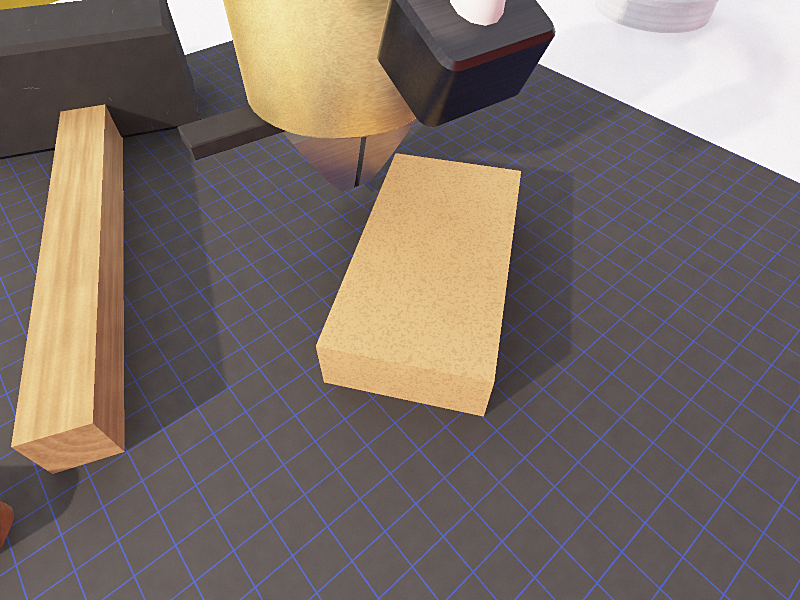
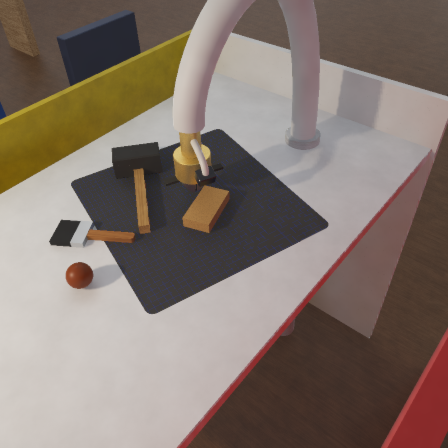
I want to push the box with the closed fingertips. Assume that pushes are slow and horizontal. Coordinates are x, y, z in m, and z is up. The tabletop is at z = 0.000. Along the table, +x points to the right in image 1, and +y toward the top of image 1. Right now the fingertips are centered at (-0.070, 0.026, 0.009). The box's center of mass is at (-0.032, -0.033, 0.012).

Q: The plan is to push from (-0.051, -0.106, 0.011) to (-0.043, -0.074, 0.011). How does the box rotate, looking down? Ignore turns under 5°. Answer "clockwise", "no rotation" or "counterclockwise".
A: no rotation
